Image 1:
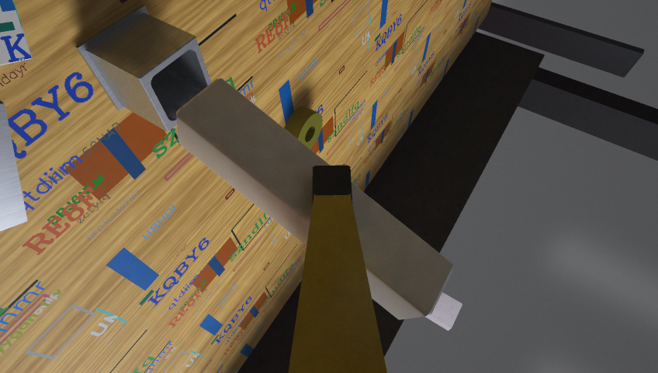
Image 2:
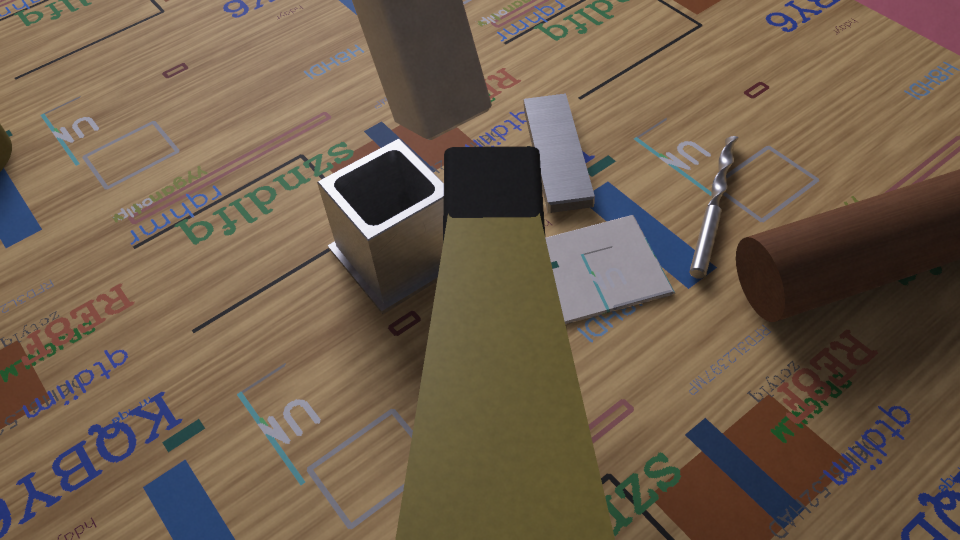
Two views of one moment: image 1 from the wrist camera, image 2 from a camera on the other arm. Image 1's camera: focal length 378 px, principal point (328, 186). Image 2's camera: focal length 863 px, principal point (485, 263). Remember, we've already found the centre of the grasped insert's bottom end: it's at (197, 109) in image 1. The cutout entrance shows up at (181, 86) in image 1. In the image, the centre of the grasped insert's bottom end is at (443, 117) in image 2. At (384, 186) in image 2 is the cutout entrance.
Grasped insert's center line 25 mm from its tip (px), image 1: (255, 156)
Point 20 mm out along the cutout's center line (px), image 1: (218, 105)
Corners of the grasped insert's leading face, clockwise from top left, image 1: (176, 111), (217, 78), (215, 108), (178, 139)
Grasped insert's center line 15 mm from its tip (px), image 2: (426, 64)
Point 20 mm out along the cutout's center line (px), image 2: (373, 136)
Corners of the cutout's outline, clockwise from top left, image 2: (329, 182), (396, 146), (439, 190), (371, 229)
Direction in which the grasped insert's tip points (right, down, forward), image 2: [0.26, 0.80, 0.54]
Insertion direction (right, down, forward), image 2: [0.05, 0.62, 0.79]
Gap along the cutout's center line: 28.8 mm
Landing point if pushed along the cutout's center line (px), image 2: (452, 191)
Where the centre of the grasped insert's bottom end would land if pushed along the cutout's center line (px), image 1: (139, 78)
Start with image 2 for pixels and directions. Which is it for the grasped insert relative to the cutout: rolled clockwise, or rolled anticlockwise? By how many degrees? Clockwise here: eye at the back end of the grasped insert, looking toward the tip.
Clockwise, 1.6 deg
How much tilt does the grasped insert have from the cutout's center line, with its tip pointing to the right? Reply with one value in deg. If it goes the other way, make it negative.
8.9
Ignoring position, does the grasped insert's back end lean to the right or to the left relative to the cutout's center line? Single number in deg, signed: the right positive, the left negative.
-8.9
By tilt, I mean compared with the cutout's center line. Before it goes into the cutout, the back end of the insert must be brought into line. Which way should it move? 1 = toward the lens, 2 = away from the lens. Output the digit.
1
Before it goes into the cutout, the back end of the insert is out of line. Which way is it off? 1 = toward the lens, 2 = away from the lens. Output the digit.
2
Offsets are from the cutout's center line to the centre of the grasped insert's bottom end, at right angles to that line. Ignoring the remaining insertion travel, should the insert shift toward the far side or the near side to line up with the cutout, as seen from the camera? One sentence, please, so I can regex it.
It should shift toward the far side.
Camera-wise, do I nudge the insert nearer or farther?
farther
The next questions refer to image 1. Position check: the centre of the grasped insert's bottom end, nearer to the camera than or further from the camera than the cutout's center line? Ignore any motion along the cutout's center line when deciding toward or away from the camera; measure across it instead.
Nearer
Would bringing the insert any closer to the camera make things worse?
Yes
